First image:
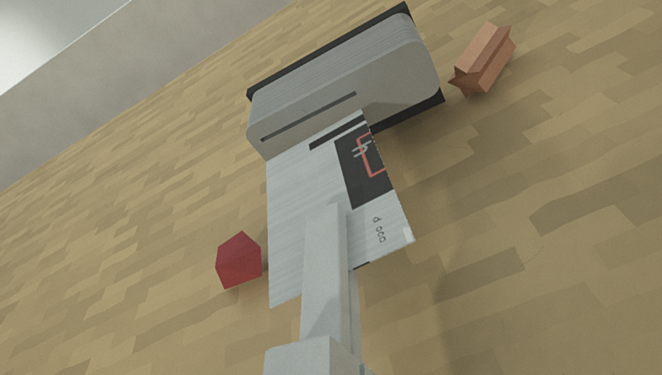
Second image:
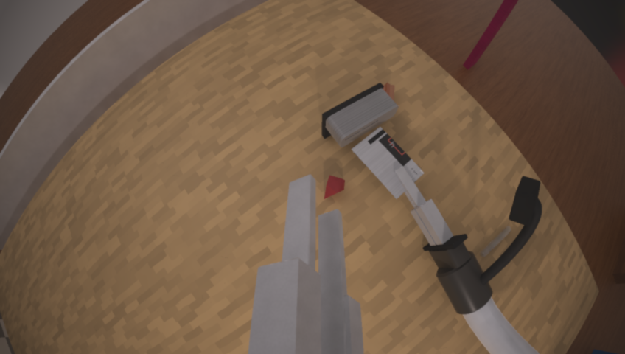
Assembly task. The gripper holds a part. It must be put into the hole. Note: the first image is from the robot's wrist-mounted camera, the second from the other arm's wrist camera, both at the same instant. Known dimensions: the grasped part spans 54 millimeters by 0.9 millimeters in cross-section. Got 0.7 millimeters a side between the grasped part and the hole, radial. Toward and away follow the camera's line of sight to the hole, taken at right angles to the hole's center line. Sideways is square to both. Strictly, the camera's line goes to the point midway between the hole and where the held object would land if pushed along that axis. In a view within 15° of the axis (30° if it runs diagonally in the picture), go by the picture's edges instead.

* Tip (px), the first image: (312, 136)
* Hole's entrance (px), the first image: (306, 117)
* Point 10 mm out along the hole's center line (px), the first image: (306, 128)
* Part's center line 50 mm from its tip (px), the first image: (325, 203)
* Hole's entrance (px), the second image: (361, 130)
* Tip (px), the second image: (366, 137)
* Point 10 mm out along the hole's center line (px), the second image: (366, 135)
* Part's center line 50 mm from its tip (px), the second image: (392, 165)
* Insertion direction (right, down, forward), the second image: [-0.55, -0.80, 0.24]
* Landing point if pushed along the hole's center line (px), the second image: (361, 131)
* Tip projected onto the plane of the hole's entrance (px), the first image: (312, 124)
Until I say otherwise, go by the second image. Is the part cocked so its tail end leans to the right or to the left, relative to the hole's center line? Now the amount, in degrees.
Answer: Right, 6°
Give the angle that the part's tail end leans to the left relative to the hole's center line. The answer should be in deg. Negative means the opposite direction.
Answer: -6
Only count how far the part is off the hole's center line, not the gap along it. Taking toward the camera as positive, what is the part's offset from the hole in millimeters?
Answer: -5 mm
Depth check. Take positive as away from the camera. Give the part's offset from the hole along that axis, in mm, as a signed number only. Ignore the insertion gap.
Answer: +5
